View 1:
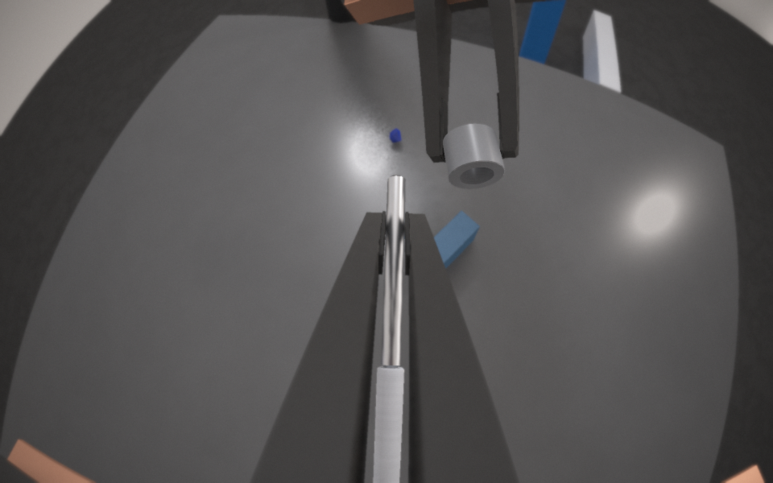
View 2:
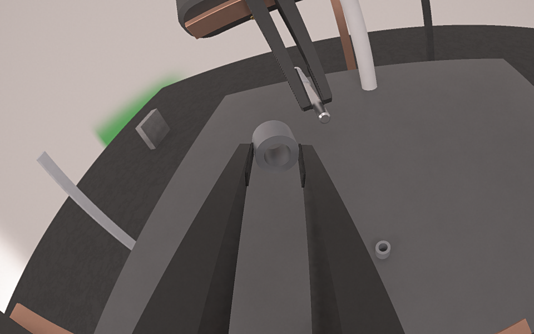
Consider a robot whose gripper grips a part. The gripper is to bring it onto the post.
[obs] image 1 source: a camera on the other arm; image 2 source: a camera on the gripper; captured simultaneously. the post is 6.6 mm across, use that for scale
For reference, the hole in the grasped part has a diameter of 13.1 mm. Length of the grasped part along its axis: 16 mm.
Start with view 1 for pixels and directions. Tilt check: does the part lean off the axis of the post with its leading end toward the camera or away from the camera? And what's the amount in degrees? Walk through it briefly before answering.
Leading end at [476, 176]
10 mm back along its center line: [472, 153]
If it were straight, that would be at [475, 152]
The difference has a component of 0.9 px away from the camera
At about 1.24 px/mm, that's 0.9 / 1.24 = 0.7 mm
Its tail end leans asin(0.7 / 10) = 4° that way, so its leading end points toward the camera
Final answer: 4° toward
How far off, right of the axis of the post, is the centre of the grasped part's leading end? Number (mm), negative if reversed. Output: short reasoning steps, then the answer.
Leading end at [476, 176], post at [396, 177]
Gap along the axis ≈ 1.5 mm
Pushed straight on, it lands at [477, 179]
Its miss has a component of 80.8 px right
Scale that way ≈ 2.73 px/mm
Offset = 80.8 / 2.73 = 29.6 mm
Final answer: 29.6
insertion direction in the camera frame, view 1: [-0.03, 0.97, -0.24]
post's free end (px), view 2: [325, 118]
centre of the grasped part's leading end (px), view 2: [272, 138]
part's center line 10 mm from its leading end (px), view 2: [275, 148]
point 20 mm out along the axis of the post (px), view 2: [334, 136]
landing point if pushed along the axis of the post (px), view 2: [272, 137]
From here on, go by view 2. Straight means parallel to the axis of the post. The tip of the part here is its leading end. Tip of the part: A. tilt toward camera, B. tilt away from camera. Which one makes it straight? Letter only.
B
